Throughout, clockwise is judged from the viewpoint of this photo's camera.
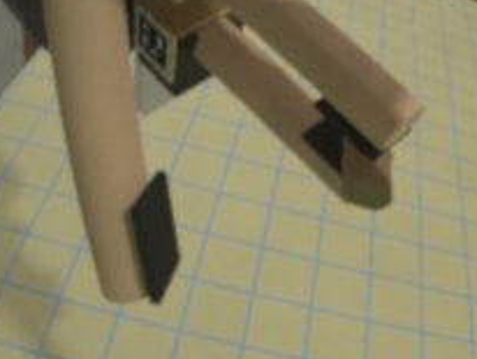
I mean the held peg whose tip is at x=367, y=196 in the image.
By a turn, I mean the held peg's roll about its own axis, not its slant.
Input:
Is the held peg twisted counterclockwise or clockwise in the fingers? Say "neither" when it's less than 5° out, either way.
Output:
Clockwise
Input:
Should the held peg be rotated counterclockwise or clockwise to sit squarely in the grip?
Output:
Counterclockwise
